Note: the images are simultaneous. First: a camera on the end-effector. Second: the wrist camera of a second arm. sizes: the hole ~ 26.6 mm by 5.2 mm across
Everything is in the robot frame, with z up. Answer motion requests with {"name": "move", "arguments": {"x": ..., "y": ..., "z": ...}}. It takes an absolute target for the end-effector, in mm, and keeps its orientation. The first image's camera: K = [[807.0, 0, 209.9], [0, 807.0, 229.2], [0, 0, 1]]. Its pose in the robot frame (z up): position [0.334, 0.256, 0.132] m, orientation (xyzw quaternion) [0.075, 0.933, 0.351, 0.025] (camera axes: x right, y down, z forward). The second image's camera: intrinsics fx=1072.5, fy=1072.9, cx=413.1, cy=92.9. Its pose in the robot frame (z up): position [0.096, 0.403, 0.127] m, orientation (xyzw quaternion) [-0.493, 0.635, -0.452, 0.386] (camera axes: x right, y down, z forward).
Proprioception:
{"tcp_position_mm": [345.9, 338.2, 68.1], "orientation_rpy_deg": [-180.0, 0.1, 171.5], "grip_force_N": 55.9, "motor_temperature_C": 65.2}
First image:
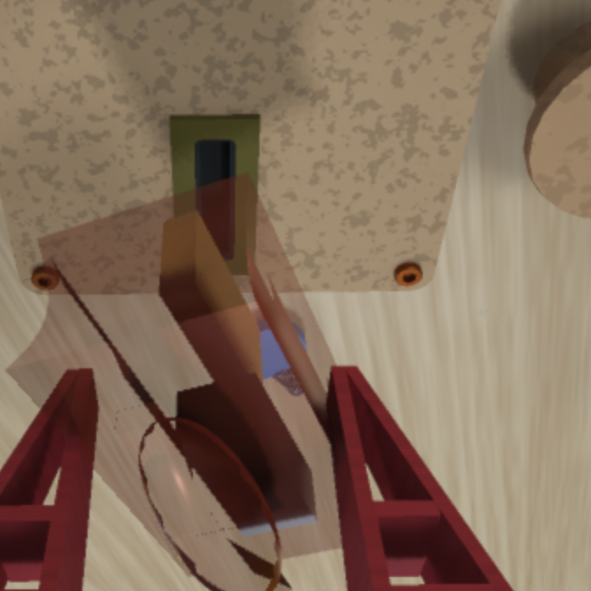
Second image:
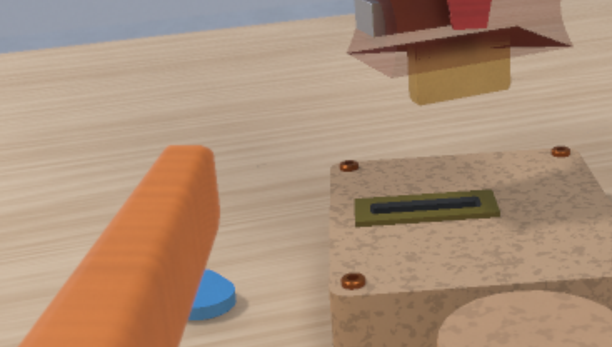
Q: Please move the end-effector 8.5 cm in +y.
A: {"name": "move", "arguments": {"x": 345.9, "y": 423.2, "z": 68.1}}

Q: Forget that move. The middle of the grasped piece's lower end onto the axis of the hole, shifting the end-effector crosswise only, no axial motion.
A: {"name": "move", "arguments": {"x": 347.0, "y": 348.3, "z": 68.1}}
